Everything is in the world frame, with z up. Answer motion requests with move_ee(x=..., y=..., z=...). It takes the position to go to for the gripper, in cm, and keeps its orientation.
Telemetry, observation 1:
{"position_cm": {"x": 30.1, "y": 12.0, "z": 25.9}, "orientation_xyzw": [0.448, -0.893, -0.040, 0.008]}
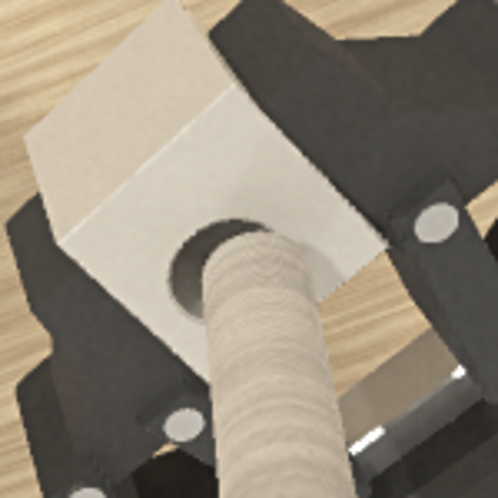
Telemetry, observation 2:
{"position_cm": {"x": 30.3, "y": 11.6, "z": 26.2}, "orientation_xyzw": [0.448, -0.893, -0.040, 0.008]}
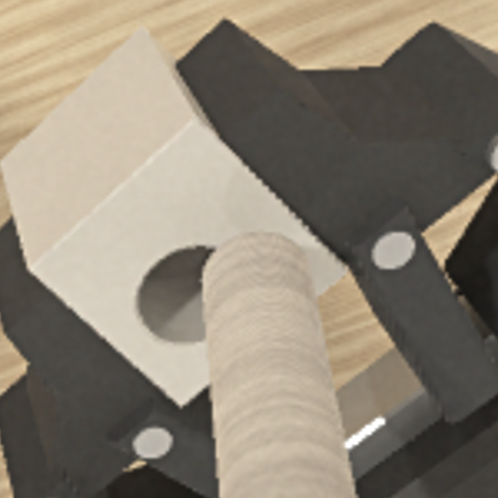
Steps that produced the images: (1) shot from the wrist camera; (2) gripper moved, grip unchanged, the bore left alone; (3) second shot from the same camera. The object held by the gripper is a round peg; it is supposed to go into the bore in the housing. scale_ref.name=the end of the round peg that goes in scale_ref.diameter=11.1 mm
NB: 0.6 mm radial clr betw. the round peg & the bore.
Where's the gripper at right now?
{"x": 30.3, "y": 11.6, "z": 26.2}
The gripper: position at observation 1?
{"x": 30.1, "y": 12.0, "z": 25.9}
